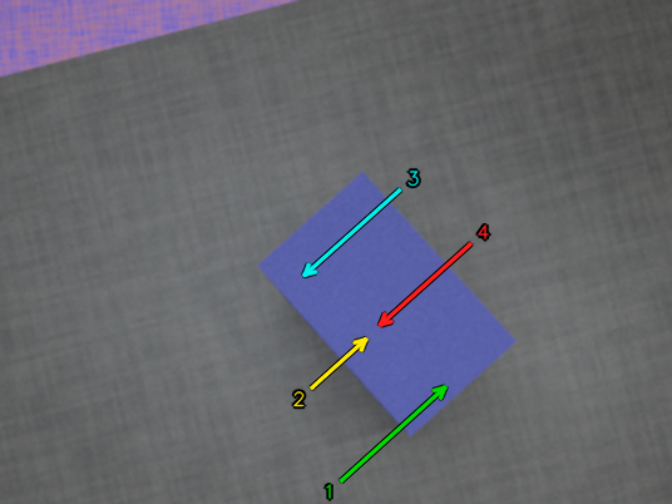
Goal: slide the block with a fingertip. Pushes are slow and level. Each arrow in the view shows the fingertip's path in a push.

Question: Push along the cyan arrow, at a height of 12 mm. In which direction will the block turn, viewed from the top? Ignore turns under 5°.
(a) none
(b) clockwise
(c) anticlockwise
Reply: c
